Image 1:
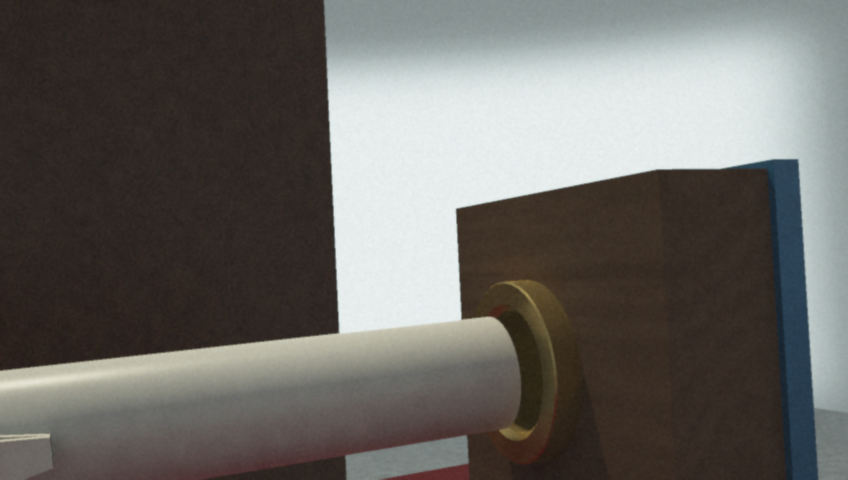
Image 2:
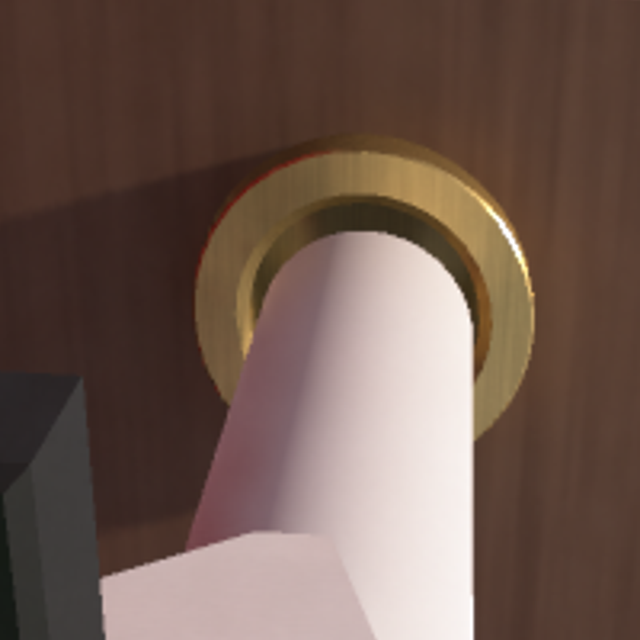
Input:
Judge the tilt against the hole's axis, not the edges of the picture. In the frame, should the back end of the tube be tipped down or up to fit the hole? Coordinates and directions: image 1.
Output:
up
